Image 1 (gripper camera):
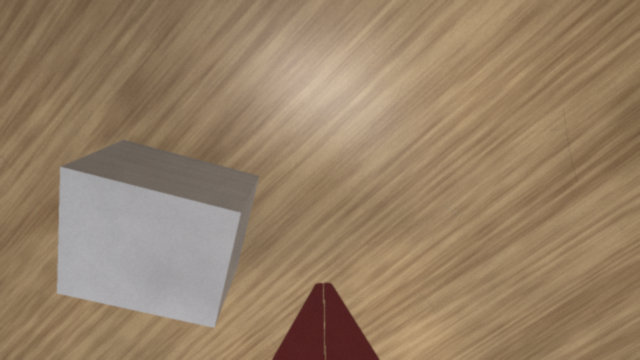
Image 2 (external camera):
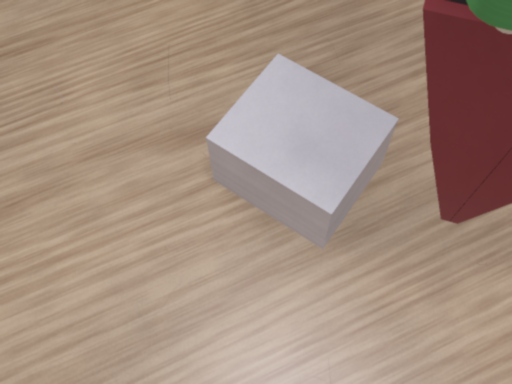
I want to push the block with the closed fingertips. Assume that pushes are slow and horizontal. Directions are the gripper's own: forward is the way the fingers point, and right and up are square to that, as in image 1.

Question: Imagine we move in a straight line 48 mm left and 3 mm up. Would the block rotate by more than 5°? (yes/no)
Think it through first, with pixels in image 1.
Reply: The push goes from (323, 286) to (186, 281).
In image 1, it goes mostly left.
The center of mass is at (167, 229). Projected to the push's height, it's at (151, 247).
The push's line passes below the center of mass.
Pushing left, below the center of mass, turns it clockwise.
Answer: yes

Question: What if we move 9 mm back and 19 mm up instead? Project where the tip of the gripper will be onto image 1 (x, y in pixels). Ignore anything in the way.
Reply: (323, 253)

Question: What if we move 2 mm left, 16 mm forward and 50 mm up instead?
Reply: (315, 136)
